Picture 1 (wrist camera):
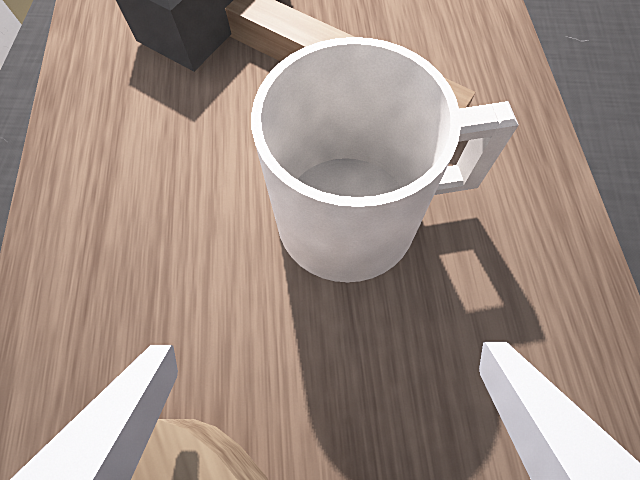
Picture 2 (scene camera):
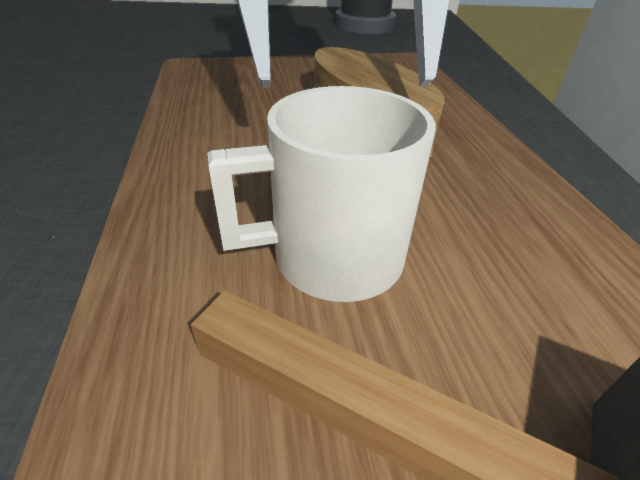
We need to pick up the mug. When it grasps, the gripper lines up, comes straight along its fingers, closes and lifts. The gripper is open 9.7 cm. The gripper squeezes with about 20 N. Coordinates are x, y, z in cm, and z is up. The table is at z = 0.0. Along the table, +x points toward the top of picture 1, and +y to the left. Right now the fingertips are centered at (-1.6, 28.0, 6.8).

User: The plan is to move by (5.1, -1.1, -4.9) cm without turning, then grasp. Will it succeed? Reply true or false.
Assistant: false

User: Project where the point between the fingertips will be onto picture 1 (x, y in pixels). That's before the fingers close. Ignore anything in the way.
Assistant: (349, 259)

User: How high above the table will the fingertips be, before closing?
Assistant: 1.9 cm

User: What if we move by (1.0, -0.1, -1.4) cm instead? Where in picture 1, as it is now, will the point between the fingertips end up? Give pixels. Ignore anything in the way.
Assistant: (330, 333)

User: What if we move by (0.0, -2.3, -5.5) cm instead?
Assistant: (379, 373)

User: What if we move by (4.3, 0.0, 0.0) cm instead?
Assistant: (326, 233)
